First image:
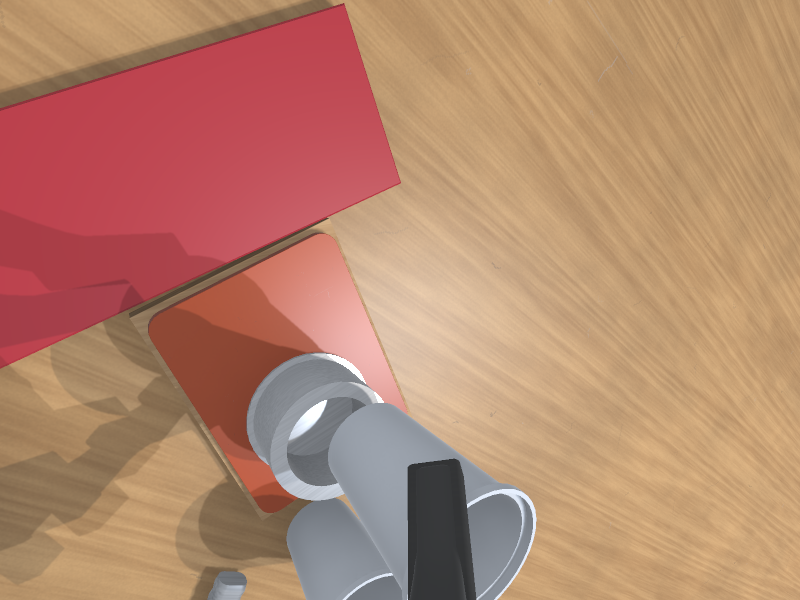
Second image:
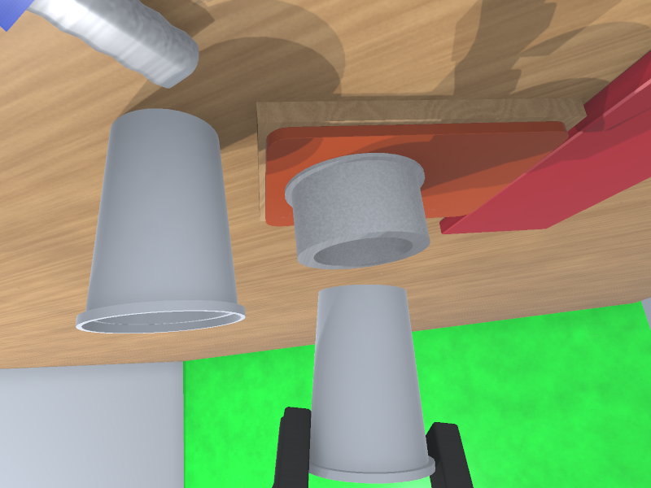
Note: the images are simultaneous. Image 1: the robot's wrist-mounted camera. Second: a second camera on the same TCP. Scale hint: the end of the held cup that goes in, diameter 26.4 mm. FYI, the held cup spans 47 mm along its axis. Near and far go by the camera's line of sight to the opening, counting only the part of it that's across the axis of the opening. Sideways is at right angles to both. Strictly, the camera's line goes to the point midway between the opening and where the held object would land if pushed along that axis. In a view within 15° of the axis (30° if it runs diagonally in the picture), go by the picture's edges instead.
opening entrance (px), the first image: [333, 442]
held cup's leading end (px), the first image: [369, 443]
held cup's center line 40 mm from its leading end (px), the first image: [455, 538]
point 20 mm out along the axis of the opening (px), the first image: [361, 477]
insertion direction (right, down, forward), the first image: [-0.47, -0.23, 0.85]
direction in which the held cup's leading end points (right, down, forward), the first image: [-0.51, -0.30, 0.80]
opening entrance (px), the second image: [362, 253]
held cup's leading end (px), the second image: [361, 292]
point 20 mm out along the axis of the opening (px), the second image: [372, 321]
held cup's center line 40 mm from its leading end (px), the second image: [366, 435]
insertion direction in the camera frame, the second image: [-0.10, -0.95, 0.29]
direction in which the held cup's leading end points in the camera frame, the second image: [0.00, -0.96, 0.28]
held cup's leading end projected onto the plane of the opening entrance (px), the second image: [357, 259]
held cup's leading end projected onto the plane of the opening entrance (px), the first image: [354, 427]
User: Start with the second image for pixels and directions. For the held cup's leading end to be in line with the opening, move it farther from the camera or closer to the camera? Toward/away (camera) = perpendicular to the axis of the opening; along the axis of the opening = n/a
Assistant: closer
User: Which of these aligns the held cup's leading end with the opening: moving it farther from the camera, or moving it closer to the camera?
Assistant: closer
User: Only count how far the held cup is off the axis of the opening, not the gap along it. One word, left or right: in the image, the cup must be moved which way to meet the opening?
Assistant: right
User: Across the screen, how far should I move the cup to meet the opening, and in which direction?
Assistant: 1.9 mm to the right
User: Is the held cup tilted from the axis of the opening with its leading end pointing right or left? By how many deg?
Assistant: right, 5.7 degrees
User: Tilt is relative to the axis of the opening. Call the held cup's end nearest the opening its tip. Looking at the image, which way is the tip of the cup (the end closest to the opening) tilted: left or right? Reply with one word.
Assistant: right
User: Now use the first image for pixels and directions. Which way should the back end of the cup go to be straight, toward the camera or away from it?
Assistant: Toward the camera, by 5.8°.
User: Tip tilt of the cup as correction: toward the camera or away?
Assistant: As correction, the tip should be tilted 5.8° away from the camera.
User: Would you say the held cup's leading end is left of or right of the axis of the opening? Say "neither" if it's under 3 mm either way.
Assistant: right
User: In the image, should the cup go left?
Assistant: Yes
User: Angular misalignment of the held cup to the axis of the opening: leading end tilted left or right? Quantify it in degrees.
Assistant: left, 0.1 degrees
